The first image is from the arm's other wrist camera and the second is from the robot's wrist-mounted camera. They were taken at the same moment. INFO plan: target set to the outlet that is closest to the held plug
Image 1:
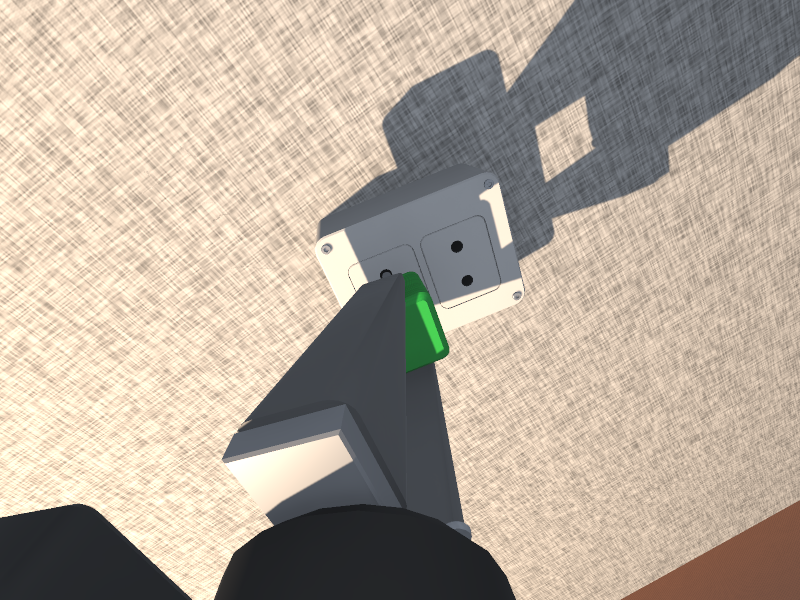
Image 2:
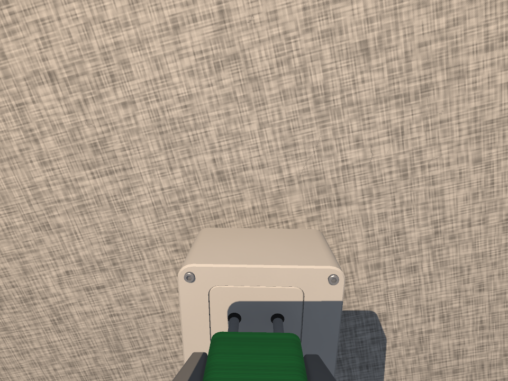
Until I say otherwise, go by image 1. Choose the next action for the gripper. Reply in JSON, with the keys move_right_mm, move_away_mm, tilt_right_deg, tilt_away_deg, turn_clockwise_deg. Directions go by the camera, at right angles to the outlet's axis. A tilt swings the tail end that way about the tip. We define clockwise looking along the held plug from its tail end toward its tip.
{"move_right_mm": -0.1, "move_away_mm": 0.0, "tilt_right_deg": 0, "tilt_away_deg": 0, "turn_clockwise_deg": 0}

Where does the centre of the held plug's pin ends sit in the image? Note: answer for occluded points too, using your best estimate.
(393, 292)

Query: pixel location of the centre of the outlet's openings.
(392, 291)

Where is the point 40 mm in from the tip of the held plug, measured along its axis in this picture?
(408, 331)

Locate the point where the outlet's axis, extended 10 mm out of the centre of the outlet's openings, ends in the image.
(396, 300)

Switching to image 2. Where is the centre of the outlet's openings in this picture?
(255, 318)

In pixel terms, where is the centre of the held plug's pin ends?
(255, 320)

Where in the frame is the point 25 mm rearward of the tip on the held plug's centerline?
(255, 371)

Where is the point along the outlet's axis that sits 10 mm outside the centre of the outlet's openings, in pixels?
(255, 336)

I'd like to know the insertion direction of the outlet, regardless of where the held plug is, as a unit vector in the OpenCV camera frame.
[0.02, -0.27, 0.96]

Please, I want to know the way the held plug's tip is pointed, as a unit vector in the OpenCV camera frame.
[0.02, -0.27, 0.96]

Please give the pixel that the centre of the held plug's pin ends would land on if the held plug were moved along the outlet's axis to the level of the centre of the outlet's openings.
(256, 319)

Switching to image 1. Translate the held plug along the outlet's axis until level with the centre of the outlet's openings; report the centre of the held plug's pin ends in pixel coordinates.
(393, 291)
